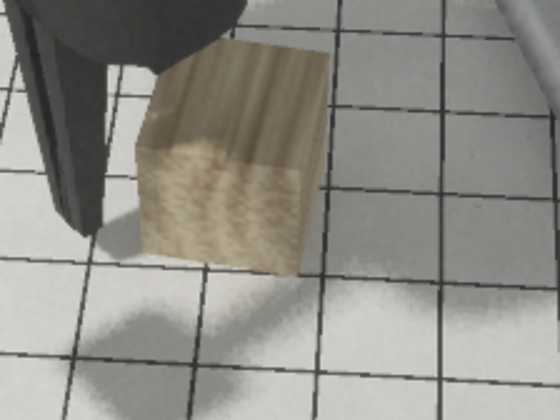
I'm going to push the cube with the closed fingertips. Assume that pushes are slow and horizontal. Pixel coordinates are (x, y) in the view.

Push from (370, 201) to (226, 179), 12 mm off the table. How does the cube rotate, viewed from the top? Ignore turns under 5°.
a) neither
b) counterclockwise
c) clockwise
a
